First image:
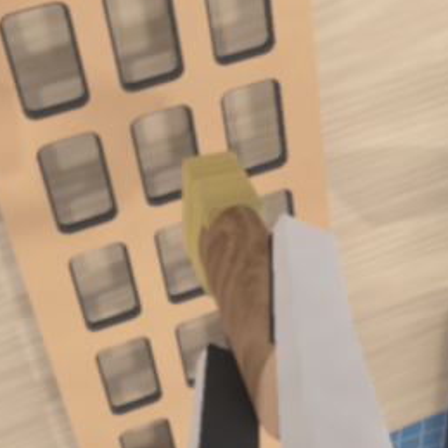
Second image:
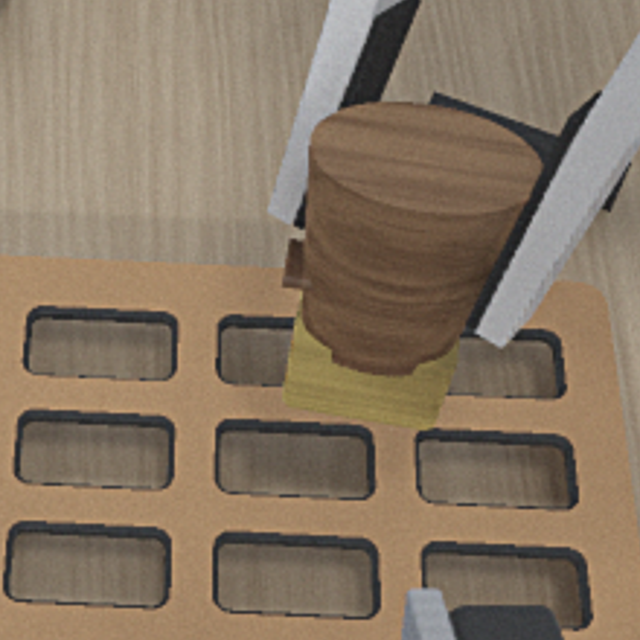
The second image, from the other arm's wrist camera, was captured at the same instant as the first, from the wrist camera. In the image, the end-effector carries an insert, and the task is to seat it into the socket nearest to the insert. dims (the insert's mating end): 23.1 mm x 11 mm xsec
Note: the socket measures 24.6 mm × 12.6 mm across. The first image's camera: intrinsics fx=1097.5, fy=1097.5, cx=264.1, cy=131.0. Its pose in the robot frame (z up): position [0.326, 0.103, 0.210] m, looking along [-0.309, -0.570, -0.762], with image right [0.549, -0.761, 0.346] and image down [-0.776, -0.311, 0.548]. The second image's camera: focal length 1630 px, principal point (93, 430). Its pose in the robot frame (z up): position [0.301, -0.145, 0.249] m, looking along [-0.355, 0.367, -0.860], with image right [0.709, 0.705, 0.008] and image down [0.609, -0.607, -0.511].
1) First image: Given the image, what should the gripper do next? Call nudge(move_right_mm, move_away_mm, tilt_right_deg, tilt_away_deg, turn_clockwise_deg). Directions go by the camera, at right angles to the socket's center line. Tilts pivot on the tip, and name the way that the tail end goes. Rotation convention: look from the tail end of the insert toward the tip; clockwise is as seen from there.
nudge(-3.5, 6.4, 0, 0, -8)

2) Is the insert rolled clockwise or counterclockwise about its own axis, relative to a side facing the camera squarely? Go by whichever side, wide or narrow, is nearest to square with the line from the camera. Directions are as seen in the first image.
clockwise

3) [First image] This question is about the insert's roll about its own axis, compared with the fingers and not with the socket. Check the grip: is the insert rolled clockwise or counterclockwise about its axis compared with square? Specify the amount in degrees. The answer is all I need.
25.7° counterclockwise

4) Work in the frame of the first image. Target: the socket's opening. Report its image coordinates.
(168, 157)

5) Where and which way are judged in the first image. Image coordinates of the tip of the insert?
(206, 197)

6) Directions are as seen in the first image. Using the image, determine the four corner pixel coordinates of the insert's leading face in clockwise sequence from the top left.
(182, 158), (231, 149), (229, 232), (182, 242)

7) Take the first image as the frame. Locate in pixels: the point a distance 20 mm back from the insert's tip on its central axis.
(238, 258)

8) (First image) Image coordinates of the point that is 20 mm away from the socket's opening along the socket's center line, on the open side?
(194, 209)

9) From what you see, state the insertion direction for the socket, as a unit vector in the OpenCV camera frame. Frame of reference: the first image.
[-0.35, -0.55, 0.76]

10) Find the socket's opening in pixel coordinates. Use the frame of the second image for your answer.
(294, 458)

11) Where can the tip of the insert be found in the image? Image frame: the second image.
(360, 390)

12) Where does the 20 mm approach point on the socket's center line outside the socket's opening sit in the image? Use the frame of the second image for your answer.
(309, 394)

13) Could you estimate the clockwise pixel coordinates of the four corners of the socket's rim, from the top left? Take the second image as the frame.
(220, 422), (367, 429), (370, 495), (220, 488)

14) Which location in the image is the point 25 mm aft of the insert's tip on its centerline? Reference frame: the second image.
(387, 294)

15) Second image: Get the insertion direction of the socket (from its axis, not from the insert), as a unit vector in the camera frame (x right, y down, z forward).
[-0.01, 0.51, 0.86]

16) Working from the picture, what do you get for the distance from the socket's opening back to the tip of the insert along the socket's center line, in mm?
25

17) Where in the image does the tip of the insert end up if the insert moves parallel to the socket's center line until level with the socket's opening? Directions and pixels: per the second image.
(337, 471)

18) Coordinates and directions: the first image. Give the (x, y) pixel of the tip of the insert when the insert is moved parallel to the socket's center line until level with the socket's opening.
(172, 130)
